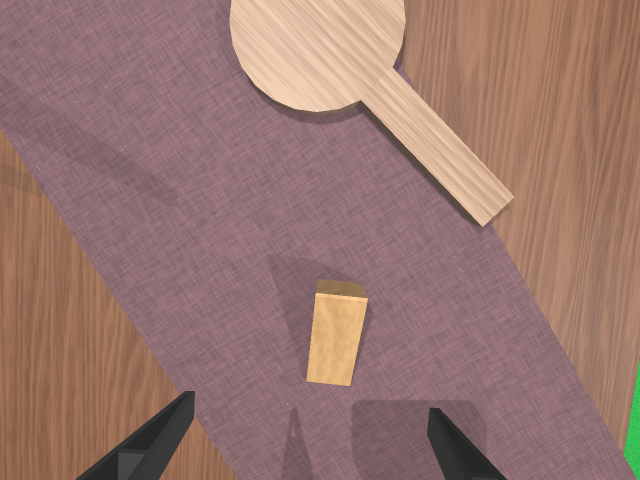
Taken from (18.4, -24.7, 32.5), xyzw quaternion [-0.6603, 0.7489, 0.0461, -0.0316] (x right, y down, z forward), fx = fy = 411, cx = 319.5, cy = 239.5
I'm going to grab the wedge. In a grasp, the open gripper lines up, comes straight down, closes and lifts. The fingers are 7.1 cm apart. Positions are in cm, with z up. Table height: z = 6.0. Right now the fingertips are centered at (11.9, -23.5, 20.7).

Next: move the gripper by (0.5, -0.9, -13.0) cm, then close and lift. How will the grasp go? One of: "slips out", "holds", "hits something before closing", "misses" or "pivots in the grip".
holds

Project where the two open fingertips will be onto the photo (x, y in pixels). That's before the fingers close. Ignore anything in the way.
(274, 288) and (389, 296)

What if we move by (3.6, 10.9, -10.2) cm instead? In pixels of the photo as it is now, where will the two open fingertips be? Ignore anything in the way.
(47, 269) and (176, 278)

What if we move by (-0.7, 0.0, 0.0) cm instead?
(199, 427) and (431, 443)

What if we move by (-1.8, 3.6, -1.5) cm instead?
(115, 443) and (319, 457)

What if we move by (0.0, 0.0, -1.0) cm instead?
(203, 390) and (421, 404)
